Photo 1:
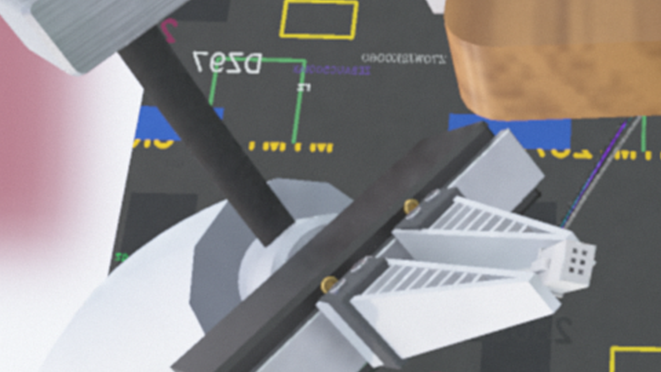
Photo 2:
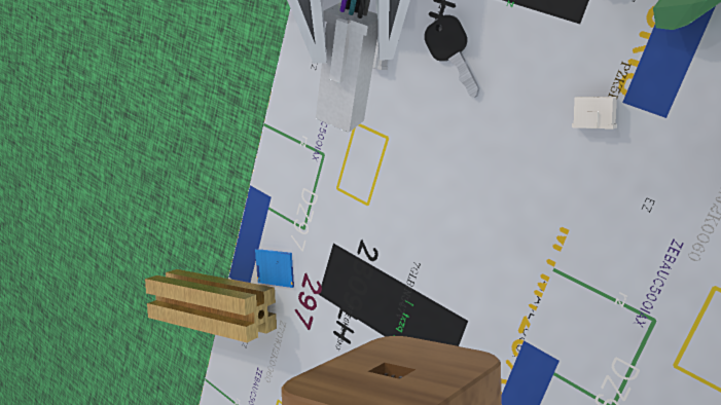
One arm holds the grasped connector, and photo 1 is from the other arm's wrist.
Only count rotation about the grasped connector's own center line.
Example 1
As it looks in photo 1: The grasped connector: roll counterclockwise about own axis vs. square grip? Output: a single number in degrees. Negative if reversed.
31.6
